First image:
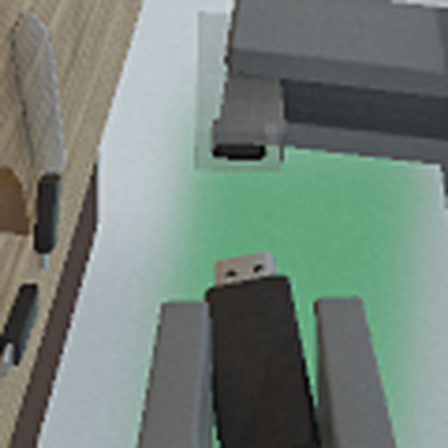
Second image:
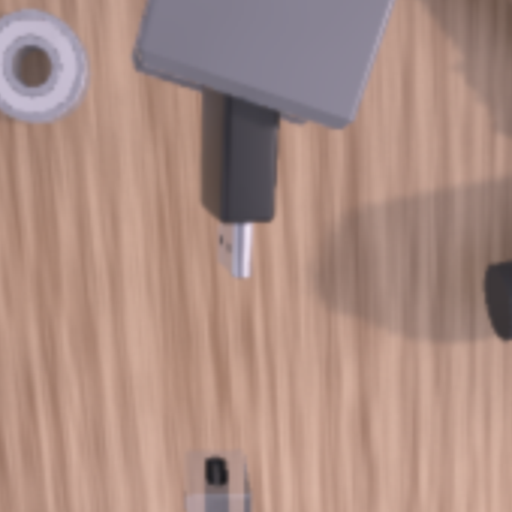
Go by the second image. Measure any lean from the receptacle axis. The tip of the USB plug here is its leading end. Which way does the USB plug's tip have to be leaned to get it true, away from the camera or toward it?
Toward
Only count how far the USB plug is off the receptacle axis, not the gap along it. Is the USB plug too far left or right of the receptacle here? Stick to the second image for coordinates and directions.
right
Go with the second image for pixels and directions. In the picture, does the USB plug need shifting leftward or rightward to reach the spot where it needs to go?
It needs shifting leftward.
